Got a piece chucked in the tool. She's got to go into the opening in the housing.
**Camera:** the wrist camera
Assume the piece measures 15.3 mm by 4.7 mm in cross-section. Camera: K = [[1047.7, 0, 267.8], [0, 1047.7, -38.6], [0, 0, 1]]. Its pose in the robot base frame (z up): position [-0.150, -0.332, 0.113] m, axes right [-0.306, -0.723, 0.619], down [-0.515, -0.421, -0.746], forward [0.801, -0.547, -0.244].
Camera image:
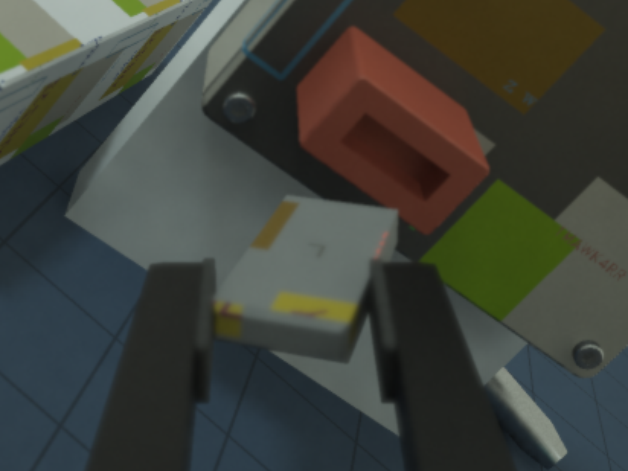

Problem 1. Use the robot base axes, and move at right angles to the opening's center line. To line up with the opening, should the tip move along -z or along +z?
+z
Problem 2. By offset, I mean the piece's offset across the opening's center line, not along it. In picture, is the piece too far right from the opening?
No
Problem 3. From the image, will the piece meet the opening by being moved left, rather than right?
No
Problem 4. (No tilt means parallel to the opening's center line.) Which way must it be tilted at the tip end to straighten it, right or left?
left
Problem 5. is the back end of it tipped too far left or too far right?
left
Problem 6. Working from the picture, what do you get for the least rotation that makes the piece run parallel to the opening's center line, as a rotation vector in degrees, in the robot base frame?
[1, 3, 18]
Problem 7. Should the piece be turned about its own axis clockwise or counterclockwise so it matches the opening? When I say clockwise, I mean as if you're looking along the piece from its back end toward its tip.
clockwise
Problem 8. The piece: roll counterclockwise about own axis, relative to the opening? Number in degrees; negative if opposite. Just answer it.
38
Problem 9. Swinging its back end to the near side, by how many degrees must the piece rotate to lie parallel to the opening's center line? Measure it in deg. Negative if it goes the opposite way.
-12
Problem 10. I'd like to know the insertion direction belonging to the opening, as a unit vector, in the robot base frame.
[0.92, -0.39, 0.00]
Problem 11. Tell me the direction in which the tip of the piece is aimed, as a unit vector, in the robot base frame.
[0.75, -0.66, 0.06]
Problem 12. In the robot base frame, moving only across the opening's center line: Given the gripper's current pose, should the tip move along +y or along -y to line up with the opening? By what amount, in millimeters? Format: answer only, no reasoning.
-y, 6 mm
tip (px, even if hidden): [342, 216]
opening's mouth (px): [395, 158]
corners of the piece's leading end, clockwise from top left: [294, 199], [392, 212], [391, 233], [293, 220]
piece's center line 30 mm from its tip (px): [283, 323]
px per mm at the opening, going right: 6.7
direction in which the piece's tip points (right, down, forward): [0.28, -0.16, 0.95]
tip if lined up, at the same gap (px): [408, 212]
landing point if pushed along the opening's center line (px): [335, 162]
